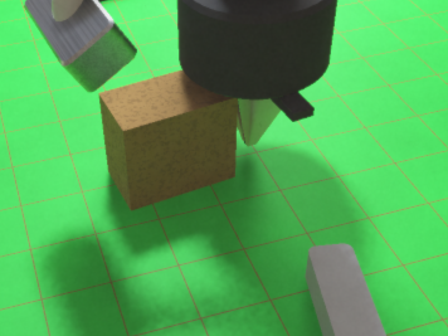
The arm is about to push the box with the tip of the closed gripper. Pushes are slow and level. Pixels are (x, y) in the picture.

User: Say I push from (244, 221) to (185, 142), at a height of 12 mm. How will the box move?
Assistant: It slides, and turns counterclockwise by about 55° (seen from above).
